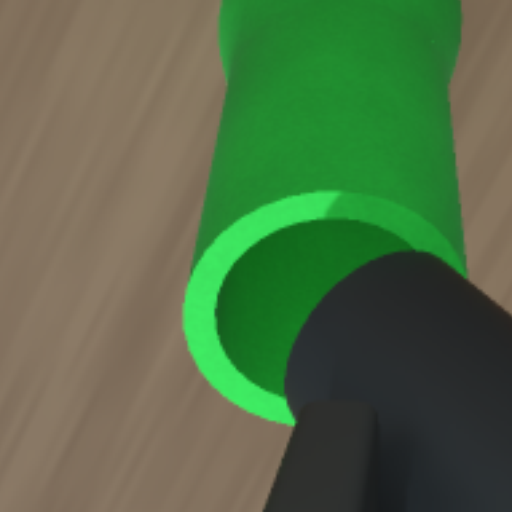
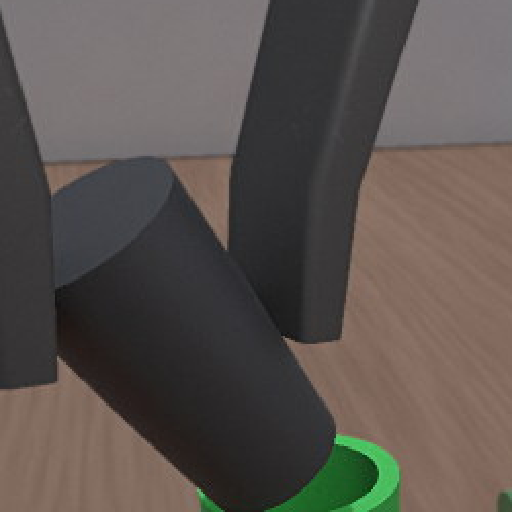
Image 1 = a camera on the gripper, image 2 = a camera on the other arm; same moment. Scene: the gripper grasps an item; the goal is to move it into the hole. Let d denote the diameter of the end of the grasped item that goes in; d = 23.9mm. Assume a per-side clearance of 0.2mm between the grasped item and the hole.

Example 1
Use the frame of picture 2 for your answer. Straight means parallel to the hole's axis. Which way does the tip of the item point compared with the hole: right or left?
Right
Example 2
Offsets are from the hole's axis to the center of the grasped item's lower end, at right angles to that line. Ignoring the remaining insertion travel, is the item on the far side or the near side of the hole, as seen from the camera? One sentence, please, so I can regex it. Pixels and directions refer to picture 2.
It is on the near side.
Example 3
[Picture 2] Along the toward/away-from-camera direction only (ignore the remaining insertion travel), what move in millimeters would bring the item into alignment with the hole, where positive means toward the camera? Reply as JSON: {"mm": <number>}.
{"mm": -3}
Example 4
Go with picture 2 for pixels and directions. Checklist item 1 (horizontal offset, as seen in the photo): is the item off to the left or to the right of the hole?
Left
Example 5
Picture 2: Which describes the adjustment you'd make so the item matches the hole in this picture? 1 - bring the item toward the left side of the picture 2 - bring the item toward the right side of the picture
2
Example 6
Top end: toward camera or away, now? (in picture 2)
toward
